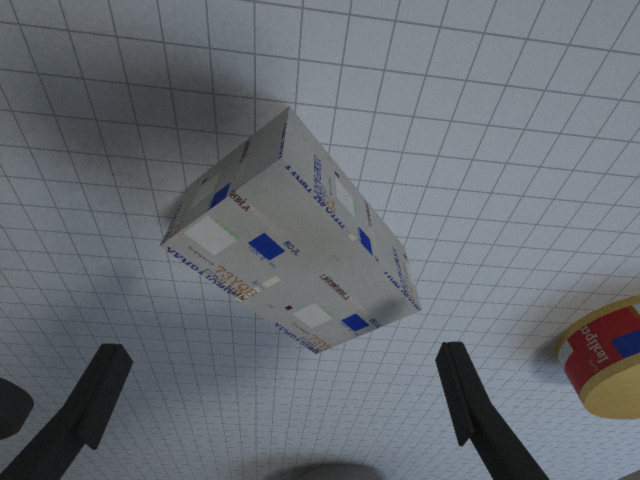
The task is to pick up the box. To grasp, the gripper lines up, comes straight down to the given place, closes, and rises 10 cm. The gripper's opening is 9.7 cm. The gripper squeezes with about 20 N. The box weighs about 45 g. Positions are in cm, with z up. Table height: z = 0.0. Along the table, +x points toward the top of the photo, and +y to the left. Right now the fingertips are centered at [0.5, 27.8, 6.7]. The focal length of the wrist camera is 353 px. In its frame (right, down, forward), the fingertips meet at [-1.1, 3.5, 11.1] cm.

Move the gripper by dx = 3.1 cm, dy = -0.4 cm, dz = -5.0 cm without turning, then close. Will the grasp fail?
Yes
